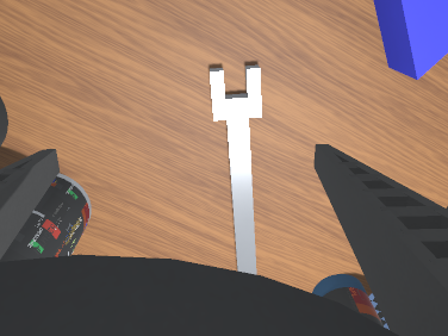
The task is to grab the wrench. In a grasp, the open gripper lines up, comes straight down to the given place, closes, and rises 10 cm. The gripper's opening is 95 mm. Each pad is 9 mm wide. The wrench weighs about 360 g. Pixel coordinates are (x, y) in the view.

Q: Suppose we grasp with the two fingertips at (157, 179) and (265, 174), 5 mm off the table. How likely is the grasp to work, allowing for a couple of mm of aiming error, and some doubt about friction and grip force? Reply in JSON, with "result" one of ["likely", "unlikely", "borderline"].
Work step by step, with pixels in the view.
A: Way in: clear.
The fingers overlap it by 6 mm from their tips.
Width at the pads: 17 mm
Once gripped, the pads press on it head-on.
Weight: about 360 g
Center of mass: (241, 175), 0 mm horizontally from the middle of where it's gripped
The pads can hold that.
Answer: {"result": "likely"}
